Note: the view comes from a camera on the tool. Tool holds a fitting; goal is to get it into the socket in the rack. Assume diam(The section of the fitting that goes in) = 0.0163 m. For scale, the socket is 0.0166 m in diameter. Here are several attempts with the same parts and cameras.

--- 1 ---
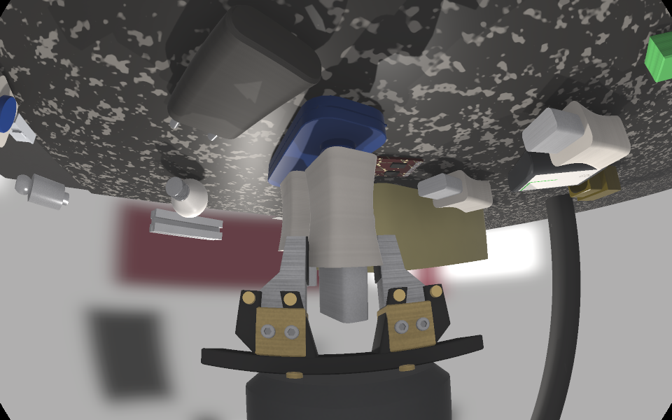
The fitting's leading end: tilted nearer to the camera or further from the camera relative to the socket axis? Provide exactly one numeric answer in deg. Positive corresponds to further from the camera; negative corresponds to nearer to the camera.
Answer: 0
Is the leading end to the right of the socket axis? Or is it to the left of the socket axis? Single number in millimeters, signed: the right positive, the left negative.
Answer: 0
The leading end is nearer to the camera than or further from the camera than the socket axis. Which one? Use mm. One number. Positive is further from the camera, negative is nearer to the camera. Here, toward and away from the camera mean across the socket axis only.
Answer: 0
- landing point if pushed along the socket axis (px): x=338, y=146
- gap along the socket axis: 3 mm

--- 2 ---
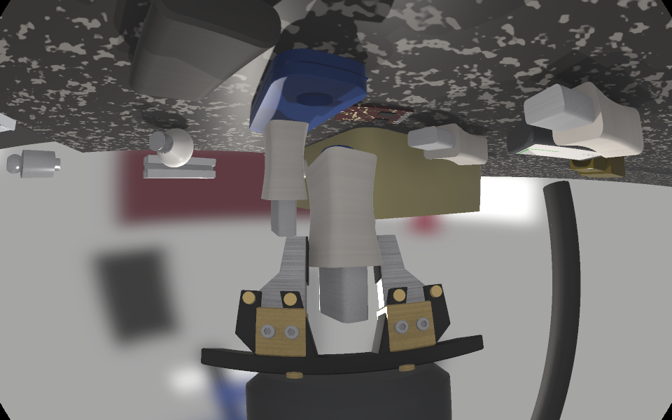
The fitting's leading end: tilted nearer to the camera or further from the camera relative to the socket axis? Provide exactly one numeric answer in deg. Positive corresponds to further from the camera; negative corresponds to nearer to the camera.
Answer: 17
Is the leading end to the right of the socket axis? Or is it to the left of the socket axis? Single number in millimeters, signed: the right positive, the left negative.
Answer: 11
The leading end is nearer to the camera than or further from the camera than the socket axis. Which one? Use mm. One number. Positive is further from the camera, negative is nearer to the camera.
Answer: 11
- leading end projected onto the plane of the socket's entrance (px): x=338, y=108
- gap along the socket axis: 21 mm

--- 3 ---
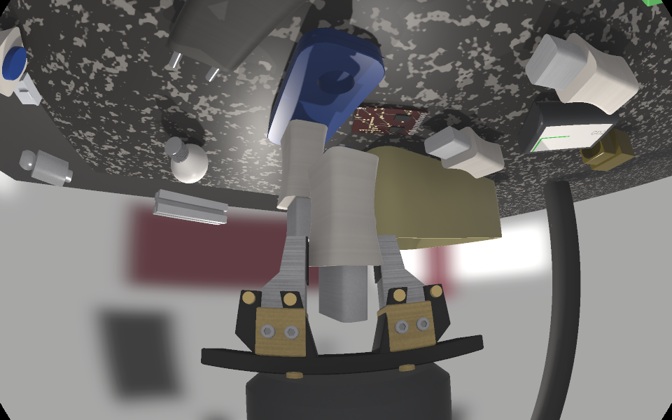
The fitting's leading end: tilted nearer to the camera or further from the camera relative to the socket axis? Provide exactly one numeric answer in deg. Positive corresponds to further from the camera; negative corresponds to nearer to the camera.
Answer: 2
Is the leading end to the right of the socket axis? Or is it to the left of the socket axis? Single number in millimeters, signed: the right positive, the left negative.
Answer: 1
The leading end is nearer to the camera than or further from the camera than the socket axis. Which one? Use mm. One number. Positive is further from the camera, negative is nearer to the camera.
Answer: 17
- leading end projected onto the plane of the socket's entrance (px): x=339, y=105
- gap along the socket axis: 28 mm

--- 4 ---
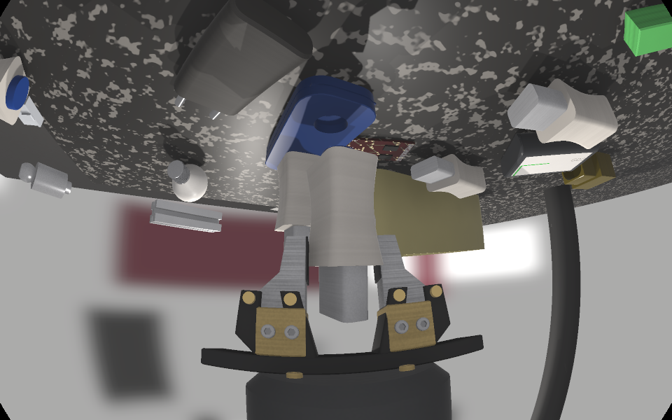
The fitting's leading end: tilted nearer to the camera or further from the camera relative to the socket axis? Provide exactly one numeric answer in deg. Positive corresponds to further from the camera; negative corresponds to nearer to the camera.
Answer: 1
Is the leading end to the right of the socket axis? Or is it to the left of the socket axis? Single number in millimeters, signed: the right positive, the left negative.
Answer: 4
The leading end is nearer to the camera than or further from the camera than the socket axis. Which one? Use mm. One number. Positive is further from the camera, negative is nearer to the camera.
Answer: -1
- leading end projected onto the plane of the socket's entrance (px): x=338, y=123
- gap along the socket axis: 16 mm

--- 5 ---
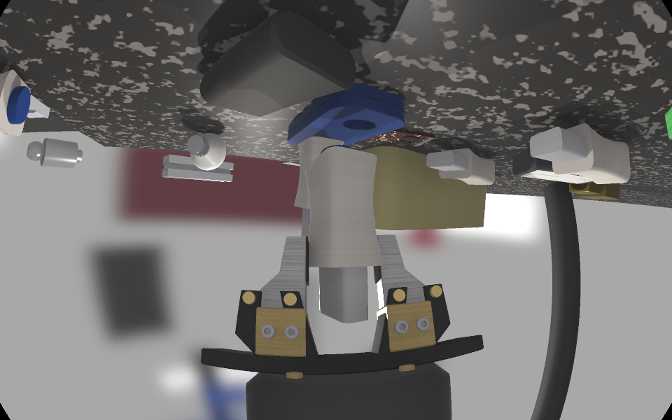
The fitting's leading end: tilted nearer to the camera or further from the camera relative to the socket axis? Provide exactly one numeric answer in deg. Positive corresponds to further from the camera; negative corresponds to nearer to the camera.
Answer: 15
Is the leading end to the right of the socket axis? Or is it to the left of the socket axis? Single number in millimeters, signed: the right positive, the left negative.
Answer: -9
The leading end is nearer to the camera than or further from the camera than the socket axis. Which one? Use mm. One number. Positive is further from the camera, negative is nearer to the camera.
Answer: -7
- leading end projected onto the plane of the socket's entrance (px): x=340, y=119
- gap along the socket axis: 16 mm

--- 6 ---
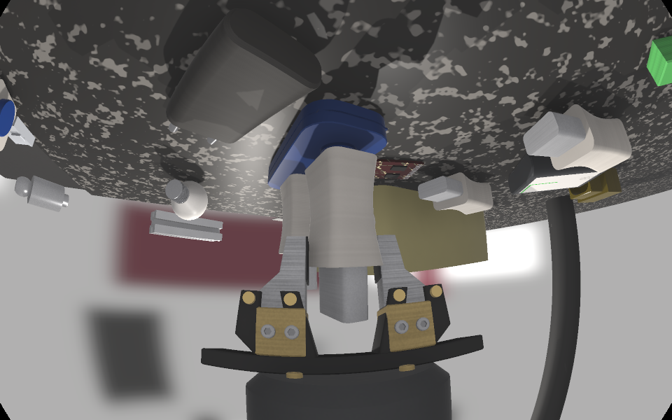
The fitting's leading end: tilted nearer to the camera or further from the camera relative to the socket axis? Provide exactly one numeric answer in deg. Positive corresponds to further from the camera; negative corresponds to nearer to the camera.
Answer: 0
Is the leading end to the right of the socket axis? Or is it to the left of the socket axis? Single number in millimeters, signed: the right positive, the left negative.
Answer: 0
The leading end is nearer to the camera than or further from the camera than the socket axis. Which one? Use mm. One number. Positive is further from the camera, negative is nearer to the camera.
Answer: 0
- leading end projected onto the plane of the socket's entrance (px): x=338, y=150
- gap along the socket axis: 1 mm

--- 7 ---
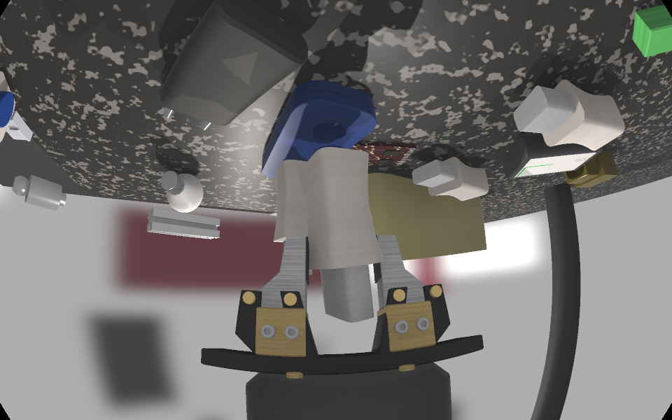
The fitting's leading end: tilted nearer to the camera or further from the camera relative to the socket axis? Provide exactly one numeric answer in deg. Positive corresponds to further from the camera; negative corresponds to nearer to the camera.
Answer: 0
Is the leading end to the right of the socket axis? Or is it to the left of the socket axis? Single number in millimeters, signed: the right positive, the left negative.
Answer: 0
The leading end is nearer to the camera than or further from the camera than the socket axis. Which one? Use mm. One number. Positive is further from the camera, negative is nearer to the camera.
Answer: 2
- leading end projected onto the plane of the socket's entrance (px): x=328, y=134
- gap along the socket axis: 10 mm

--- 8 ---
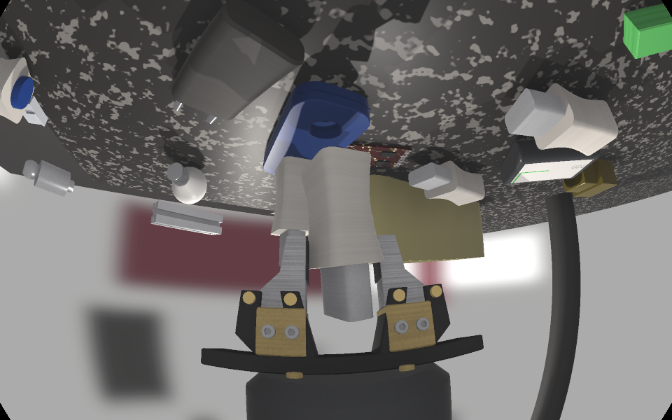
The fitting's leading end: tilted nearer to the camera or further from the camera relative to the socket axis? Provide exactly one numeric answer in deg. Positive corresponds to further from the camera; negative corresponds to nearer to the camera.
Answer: 1
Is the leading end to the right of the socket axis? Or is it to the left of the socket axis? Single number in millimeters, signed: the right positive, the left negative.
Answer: 3
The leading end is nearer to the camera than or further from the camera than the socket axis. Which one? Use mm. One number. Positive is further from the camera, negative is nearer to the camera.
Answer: -2
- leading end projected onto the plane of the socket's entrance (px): x=332, y=128
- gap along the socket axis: 14 mm
